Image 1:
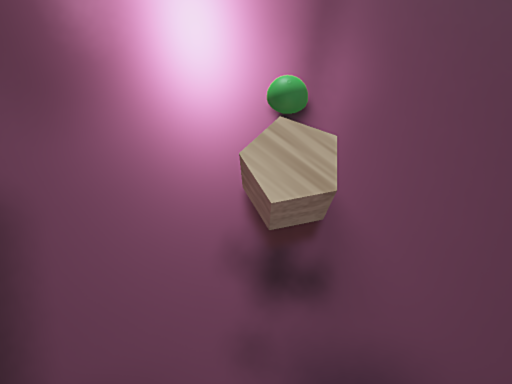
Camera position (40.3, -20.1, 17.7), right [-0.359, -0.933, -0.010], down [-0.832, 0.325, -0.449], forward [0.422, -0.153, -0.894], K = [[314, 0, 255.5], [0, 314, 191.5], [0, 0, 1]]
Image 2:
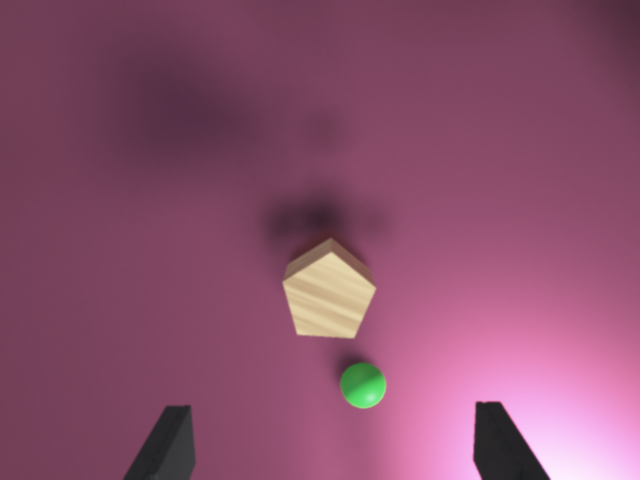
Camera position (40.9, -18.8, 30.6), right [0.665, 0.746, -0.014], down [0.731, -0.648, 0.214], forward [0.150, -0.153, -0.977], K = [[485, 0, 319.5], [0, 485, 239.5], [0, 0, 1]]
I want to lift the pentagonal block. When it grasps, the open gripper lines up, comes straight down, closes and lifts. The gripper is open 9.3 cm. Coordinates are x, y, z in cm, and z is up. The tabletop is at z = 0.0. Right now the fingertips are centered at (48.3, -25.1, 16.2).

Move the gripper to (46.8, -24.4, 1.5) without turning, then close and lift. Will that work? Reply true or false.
true
